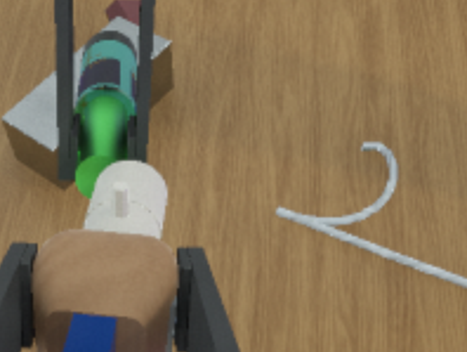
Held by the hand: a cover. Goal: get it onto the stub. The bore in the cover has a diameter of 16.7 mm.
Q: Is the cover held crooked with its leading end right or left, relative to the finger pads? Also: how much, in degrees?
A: 6 deg right

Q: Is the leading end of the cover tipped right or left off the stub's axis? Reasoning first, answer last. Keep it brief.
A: Leading end at (131, 192)
50 mm back along its center line: (107, 297)
If it were straight, that would be at (130, 298)
The difference has a component of 23.1 px left
At about 4.17 px/mm, that's 23.1 / 4.17 = 5.5 mm
Its tail end leans asin(5.5 / 50) = 6° that way, so its leading end points right
Answer: Right

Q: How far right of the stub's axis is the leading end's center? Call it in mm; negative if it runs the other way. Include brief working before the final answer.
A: Leading end at (131, 192), stub at (101, 178)
Gap along the axis ≈ 4.9 mm
Pushed straight on, it lands at (131, 184)
Its miss has a component of 30.3 px right
Scale that way ≈ 3.33 px/mm
Offset = 30.3 / 3.33 = 9.1 mm
Answer: 9.1

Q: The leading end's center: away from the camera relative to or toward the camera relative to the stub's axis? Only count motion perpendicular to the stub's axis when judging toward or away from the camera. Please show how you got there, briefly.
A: Leading end at (131, 192), stub at (101, 178)
Gap along the axis ≈ 4.9 mm
Pushed straight on, it lands at (131, 184)
Its miss has a component of 4.2 px away from the camera
Scale that way ≈ 2.95 px/mm
Offset = 4.2 / 2.95 = 1.4 mm
Answer: Away

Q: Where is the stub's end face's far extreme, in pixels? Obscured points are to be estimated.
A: (100, 201)

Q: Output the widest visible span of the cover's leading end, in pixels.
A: 72

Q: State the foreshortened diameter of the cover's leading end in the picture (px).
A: 62

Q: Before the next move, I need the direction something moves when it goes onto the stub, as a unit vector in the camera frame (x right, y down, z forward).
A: [0.03, -0.62, 0.78]

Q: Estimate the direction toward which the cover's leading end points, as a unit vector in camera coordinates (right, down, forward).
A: [0.14, -0.62, 0.77]

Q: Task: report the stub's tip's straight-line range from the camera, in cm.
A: 21.4 cm

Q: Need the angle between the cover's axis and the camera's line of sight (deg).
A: 31
